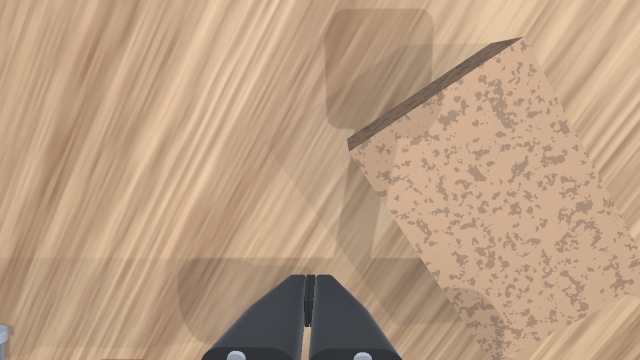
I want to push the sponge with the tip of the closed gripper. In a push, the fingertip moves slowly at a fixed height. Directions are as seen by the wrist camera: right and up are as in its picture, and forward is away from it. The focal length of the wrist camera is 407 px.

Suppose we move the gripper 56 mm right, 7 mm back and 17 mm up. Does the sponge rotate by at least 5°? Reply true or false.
true
